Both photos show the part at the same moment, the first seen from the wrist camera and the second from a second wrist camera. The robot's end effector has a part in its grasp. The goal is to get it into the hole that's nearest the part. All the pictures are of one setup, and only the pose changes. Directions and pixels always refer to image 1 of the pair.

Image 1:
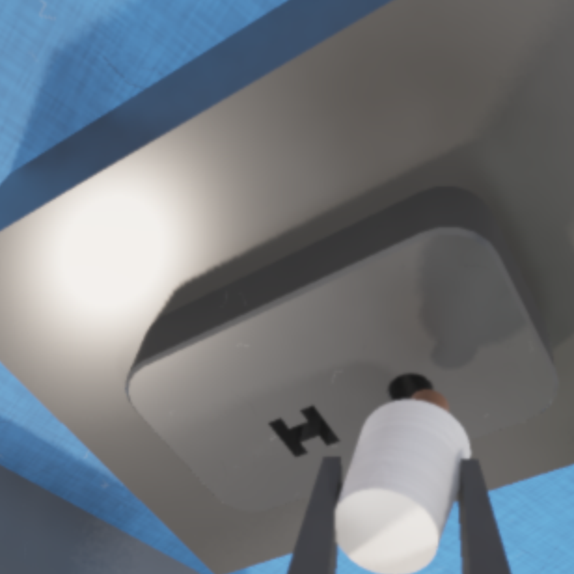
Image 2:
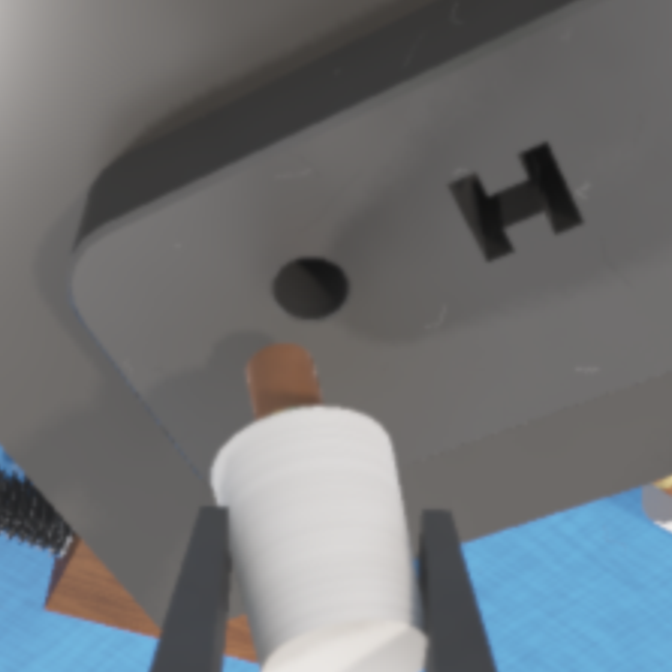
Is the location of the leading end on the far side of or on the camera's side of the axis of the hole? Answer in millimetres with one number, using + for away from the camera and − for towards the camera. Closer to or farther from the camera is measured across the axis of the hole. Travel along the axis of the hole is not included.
-4.2

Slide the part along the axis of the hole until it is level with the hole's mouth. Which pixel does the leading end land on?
(428, 376)

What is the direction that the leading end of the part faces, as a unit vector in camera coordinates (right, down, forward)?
[0.28, -0.49, 0.83]

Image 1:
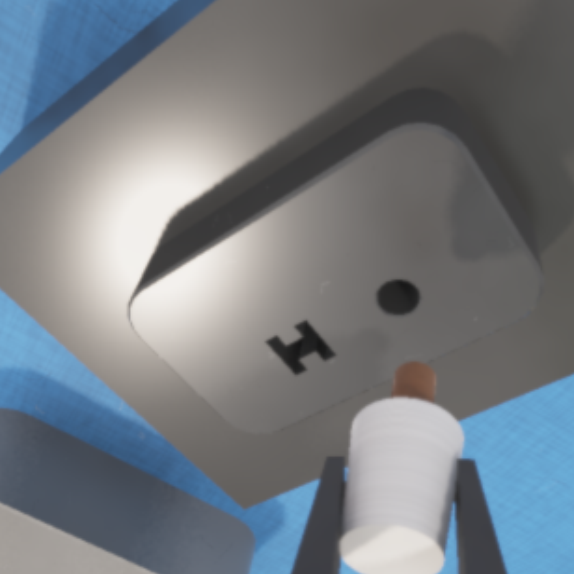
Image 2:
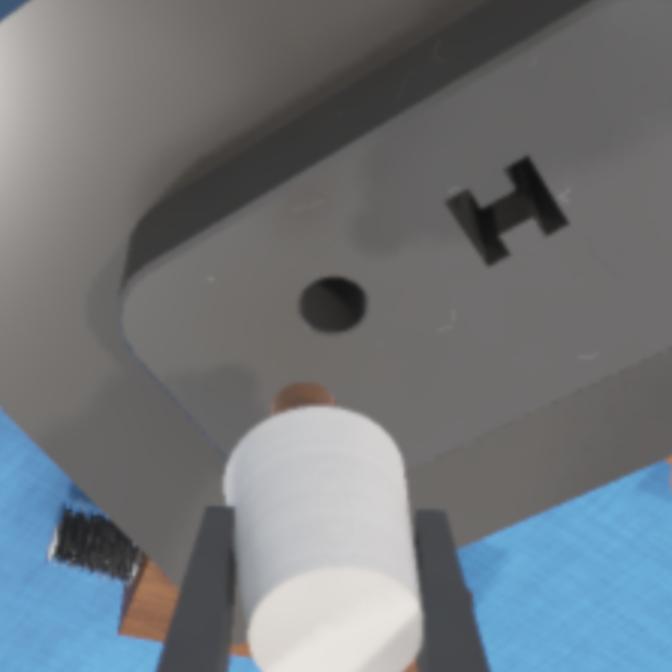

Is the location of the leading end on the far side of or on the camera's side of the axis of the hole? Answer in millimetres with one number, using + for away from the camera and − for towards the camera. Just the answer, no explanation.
1.1

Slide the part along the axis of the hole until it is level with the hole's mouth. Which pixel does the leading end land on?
(418, 303)

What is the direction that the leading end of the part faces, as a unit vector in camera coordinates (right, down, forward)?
[0.17, -0.73, 0.66]

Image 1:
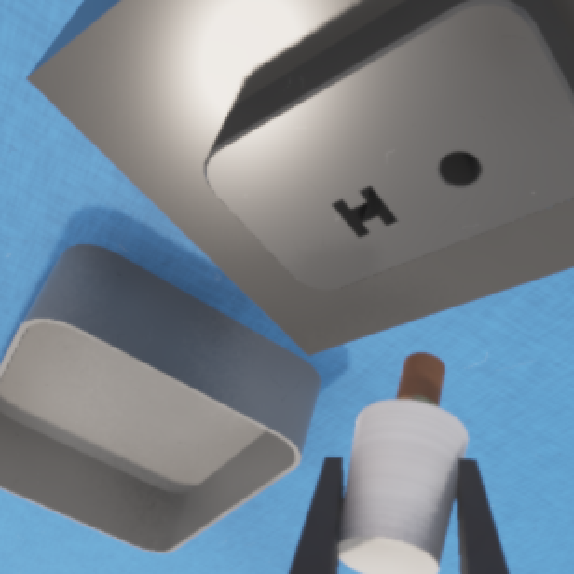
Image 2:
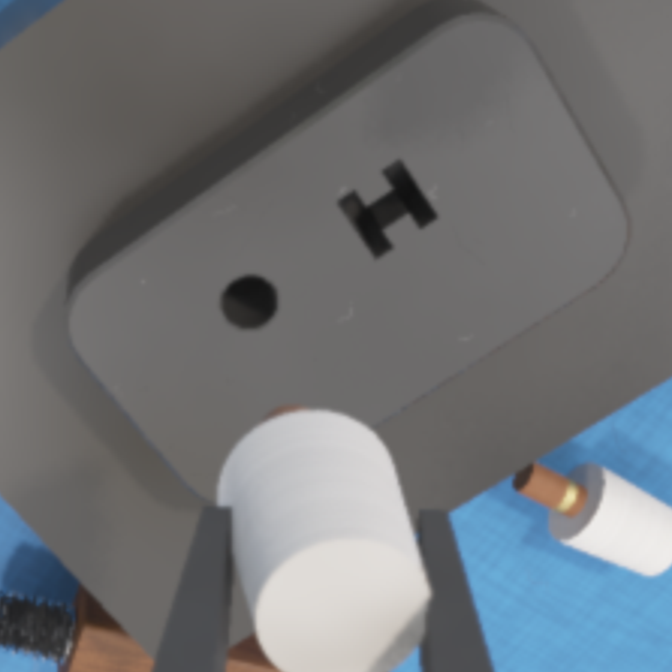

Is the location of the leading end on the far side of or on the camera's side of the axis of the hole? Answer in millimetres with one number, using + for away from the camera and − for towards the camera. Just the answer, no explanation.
4.3

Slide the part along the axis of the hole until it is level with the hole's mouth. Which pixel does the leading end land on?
(457, 184)

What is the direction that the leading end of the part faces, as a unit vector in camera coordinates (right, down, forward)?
[0.22, -0.81, 0.54]
